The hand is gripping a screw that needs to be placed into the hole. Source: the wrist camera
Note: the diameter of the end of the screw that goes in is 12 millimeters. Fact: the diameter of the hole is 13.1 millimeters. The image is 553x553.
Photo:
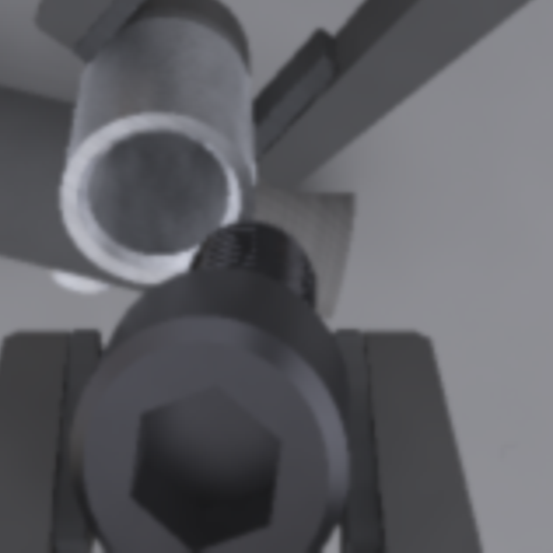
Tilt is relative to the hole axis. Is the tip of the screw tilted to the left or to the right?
The tip is tilted to the right.

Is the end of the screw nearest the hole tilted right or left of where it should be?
right

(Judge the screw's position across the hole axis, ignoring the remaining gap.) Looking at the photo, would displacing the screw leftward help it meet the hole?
Yes

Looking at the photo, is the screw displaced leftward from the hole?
No

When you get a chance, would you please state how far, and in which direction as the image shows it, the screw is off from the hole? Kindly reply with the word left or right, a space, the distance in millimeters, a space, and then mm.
right 9 mm

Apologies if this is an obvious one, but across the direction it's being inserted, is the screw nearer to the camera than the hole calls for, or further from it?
further

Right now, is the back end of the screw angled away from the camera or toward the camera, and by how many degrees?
Toward the camera, 19 degrees

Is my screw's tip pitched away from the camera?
Yes.

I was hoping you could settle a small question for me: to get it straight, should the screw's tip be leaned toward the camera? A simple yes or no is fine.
Yes
